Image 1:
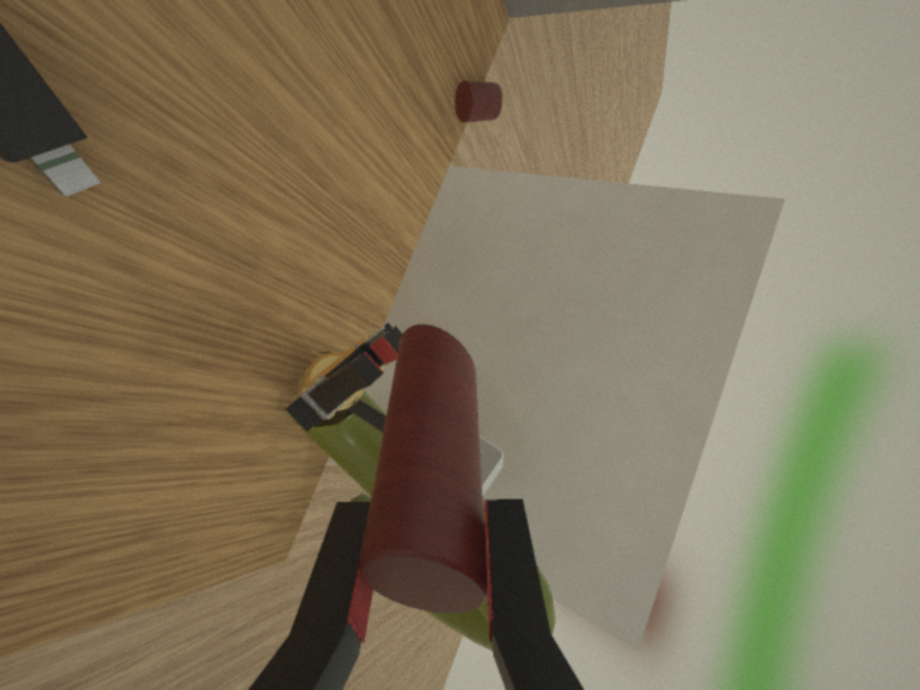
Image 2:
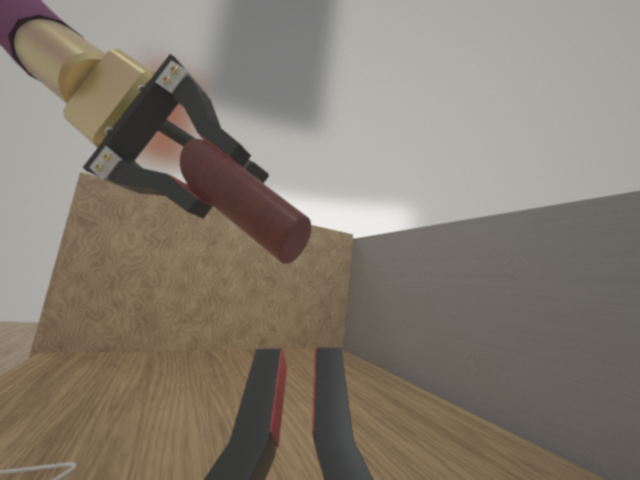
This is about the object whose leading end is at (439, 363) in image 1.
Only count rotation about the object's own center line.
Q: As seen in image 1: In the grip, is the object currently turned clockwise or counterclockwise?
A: Counterclockwise

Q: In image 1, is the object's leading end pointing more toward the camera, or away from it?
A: Away

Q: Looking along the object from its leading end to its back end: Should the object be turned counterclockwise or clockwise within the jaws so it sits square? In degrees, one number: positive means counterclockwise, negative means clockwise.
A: +22.0
